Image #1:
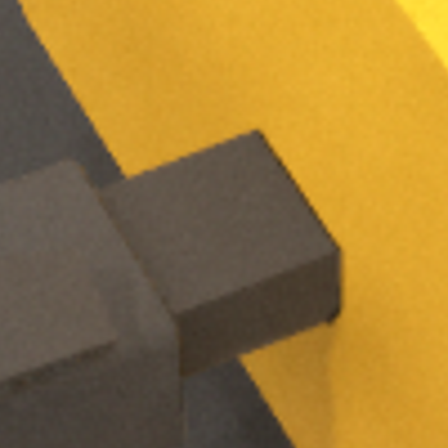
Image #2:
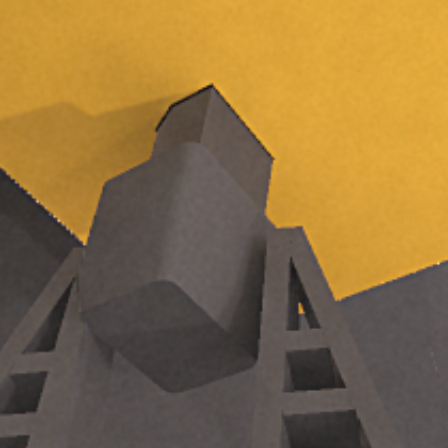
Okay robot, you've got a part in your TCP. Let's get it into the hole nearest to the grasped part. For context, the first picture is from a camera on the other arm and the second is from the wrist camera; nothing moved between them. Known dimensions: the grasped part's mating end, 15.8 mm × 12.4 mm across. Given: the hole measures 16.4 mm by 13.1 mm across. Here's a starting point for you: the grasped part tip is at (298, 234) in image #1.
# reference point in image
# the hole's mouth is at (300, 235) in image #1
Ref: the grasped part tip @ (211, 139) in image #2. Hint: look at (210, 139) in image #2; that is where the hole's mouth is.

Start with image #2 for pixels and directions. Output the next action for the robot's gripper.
It's lined up and straight, so slide it straight in.
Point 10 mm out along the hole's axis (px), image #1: (197, 275)
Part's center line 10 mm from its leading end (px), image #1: (196, 274)
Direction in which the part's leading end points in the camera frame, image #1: [0.92, -0.34, 0.20]
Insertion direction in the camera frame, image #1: [0.92, -0.34, 0.20]
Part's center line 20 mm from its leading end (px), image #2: (192, 230)
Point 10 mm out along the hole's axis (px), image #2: (201, 183)
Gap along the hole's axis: 0 mm
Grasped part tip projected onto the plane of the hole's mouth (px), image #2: (211, 138)
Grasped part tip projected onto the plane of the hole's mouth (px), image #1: (300, 233)
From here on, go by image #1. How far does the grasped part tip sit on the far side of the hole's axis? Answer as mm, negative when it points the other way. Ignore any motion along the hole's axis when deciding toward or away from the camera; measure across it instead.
0
